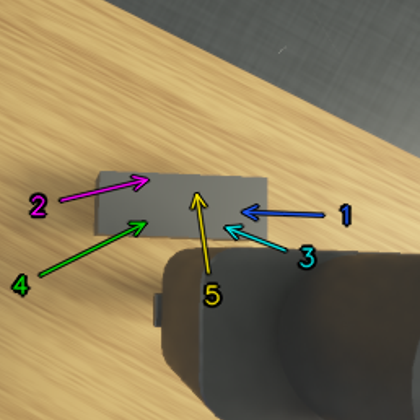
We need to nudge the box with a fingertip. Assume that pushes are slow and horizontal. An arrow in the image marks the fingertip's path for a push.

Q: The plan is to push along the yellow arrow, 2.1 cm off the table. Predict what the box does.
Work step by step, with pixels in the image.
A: The push goes from (208, 273) to (196, 194).
In the image, it goes mostly up.
The center of mass is at (175, 208).
The push's line passes right of the center of mass.
Pushing up, right of the center of mass, turns it counterclockwise.
Answer: It slides, and turns counterclockwise by about 30° (seen from above).
